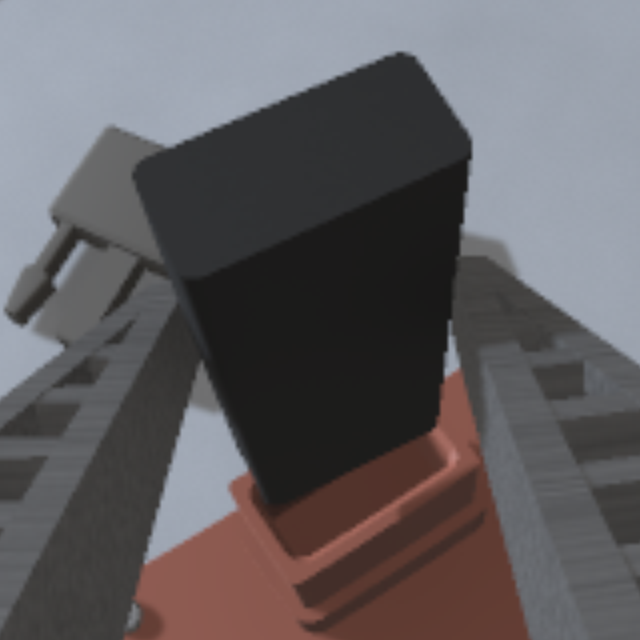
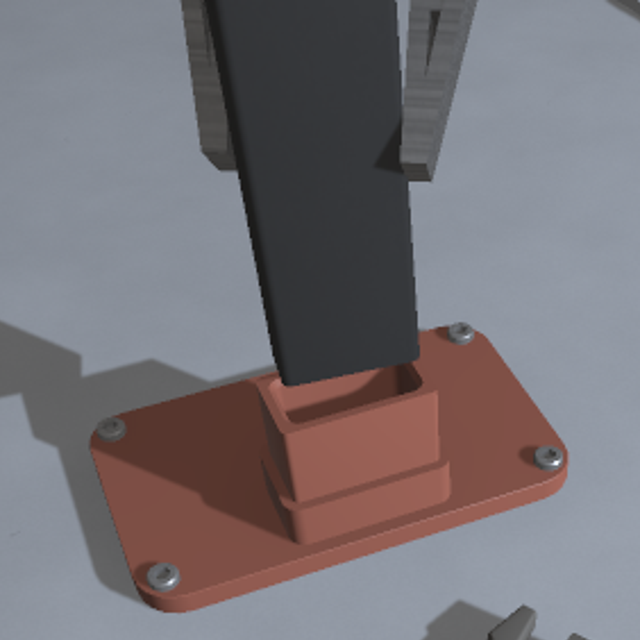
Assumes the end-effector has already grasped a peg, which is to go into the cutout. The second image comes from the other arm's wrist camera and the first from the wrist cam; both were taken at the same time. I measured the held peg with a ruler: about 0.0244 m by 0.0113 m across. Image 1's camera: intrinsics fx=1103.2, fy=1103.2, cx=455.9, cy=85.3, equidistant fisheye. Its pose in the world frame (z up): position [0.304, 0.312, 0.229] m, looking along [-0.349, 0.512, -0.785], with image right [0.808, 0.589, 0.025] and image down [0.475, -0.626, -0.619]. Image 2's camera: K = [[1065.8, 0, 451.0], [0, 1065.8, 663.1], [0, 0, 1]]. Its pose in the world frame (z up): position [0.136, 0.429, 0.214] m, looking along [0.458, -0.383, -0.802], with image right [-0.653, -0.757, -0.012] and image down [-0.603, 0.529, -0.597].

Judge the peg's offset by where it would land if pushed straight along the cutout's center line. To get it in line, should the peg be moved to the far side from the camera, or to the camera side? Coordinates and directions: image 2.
To the far side from the camera, 3.5 mm.

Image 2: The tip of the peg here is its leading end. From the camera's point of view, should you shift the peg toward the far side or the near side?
The far side

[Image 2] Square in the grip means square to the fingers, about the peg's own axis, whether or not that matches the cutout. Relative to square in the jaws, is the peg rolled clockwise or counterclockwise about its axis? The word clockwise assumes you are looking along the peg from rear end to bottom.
Counterclockwise

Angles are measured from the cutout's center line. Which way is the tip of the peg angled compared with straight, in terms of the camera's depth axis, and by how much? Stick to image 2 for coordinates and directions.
Toward the camera, 2°

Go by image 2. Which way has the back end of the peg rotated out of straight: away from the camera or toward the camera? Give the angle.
Away from the camera, 2°

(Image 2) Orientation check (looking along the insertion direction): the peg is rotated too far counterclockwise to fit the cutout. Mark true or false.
False

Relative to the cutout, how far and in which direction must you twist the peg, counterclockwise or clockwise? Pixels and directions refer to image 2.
Twist it 6° counterclockwise.
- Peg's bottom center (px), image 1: [336, 430]
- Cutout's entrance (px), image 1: [353, 475]
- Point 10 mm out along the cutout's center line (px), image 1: [349, 451]
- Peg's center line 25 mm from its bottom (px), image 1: [326, 357]
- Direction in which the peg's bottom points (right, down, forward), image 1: [-0.05, 0.59, 0.81]
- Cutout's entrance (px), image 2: [346, 384]
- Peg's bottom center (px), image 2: [346, 355]
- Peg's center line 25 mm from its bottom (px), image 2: [328, 218]
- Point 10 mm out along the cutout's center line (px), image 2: [340, 338]
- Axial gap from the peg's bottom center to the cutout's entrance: 9.0 mm
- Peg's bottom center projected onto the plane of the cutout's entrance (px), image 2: [350, 396]
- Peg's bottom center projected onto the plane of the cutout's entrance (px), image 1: [341, 454]

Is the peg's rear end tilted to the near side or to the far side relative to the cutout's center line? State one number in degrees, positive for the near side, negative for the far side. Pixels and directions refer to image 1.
+2
